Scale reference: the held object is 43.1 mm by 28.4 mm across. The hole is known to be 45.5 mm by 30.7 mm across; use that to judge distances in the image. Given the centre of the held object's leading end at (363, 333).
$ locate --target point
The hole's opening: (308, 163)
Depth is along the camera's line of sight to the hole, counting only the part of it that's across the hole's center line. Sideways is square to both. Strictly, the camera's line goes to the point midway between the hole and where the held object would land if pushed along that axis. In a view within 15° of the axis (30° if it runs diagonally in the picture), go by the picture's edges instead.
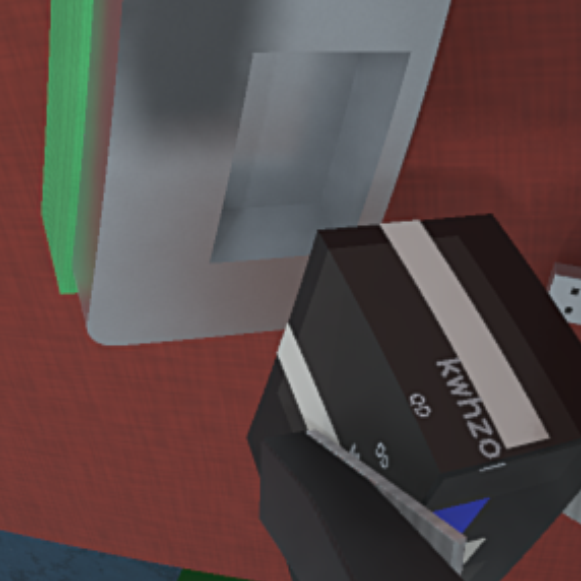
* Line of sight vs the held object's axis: 56°
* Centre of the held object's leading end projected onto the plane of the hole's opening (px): (274, 168)
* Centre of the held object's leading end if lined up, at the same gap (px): (402, 324)
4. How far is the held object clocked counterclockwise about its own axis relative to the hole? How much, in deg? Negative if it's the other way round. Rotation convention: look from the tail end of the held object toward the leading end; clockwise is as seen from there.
1
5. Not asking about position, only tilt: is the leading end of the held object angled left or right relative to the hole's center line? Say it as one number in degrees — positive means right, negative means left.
0
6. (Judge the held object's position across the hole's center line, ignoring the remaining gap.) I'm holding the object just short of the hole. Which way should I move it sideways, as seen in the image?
Right.
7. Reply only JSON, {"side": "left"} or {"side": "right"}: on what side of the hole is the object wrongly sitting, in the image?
{"side": "left"}
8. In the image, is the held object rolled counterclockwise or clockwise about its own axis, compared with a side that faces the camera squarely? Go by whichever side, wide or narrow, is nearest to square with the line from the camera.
Clockwise
